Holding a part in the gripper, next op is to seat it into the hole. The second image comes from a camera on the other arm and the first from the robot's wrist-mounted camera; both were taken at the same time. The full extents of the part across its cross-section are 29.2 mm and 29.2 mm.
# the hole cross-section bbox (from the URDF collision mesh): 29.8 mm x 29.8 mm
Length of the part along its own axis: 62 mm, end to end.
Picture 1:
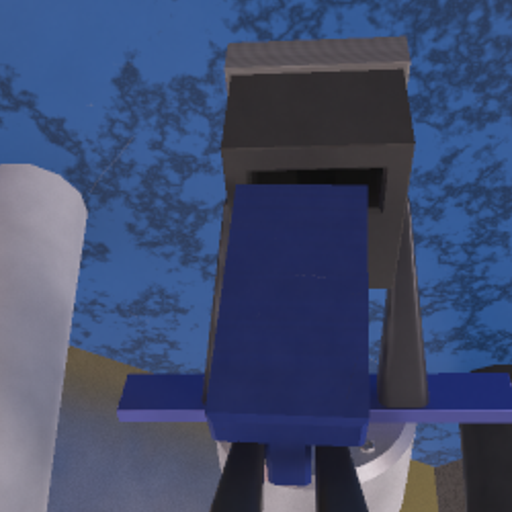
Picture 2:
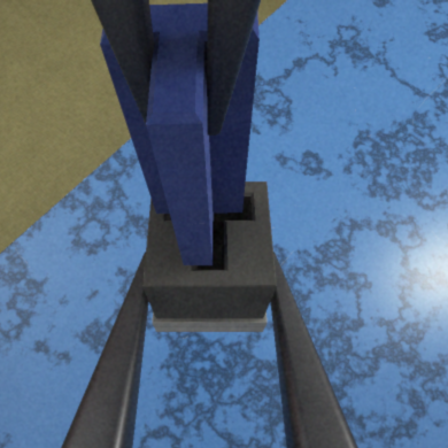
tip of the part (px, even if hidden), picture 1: [301, 230]
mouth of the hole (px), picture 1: [316, 226]
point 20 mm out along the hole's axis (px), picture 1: [316, 284]
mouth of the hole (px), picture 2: [209, 229]
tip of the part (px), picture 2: [199, 226]
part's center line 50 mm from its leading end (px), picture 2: [184, 108]
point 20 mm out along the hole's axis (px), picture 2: [209, 191]
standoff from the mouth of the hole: 1 mm
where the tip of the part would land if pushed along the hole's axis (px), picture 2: [199, 229]
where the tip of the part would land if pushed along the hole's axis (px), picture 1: [301, 226]
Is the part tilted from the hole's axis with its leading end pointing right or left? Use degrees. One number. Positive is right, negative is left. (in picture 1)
2.0
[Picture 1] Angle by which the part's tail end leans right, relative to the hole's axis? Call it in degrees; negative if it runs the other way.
-2.0
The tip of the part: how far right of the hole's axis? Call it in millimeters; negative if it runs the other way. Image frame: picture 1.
-4
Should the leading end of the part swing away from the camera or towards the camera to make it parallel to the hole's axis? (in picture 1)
away
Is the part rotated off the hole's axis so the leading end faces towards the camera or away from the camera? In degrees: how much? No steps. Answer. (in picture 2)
away, 4.8 degrees
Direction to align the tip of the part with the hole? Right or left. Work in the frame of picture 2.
right
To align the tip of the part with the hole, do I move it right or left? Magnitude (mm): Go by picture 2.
right, 4 mm
